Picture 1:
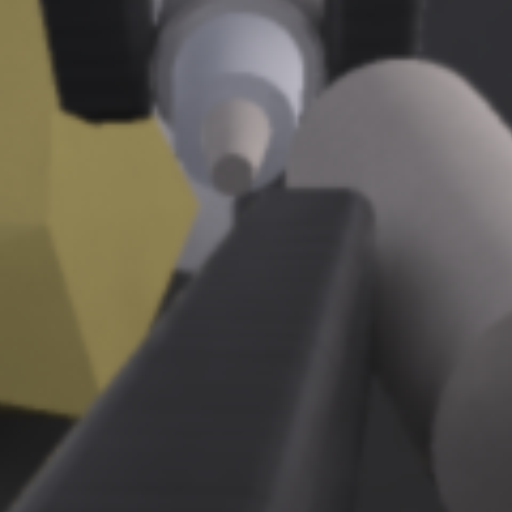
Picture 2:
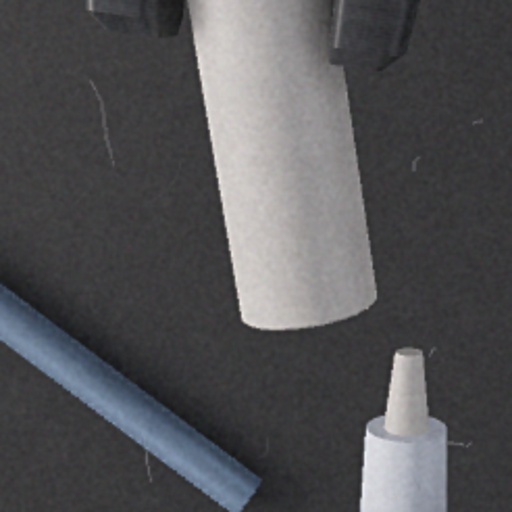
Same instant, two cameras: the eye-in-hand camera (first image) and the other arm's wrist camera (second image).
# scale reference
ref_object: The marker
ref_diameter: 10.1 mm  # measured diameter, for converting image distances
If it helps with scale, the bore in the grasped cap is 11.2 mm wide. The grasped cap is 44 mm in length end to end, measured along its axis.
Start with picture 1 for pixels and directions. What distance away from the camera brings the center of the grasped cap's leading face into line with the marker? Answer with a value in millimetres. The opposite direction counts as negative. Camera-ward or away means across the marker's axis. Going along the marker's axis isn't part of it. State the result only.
1.7

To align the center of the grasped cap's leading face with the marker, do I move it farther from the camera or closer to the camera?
Farther

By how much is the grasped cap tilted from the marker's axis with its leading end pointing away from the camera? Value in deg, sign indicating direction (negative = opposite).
1

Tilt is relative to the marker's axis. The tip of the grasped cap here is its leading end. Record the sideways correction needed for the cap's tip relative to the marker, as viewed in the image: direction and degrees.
Right, 10°

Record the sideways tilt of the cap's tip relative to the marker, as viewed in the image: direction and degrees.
Left, 10°
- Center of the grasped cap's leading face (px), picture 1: (393, 165)
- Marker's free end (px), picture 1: (232, 175)
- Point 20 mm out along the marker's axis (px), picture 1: (226, 289)
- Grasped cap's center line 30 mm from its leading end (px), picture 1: (504, 330)
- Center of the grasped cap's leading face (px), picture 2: (310, 308)
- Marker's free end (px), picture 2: (409, 352)
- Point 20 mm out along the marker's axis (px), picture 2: (415, 174)
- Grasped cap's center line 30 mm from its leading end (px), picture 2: (266, 33)
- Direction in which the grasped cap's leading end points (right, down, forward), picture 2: [0.13, 0.97, 0.21]
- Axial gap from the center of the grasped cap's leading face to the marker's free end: 5.1 mm
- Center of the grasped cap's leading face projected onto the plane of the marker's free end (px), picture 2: (309, 353)
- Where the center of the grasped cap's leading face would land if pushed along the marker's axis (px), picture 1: (389, 140)
